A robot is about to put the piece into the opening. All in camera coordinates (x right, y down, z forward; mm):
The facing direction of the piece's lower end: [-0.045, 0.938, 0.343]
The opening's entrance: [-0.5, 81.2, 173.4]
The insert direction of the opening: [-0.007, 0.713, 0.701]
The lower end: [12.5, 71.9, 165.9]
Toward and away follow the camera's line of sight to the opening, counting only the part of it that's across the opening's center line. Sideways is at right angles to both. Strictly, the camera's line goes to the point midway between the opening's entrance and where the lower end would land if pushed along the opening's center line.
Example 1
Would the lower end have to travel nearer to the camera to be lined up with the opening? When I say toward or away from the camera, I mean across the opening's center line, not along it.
Yes
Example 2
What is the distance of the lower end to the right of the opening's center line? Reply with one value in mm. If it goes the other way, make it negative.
12.7
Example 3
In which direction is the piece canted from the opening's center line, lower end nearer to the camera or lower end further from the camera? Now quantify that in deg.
Nearer, 24°
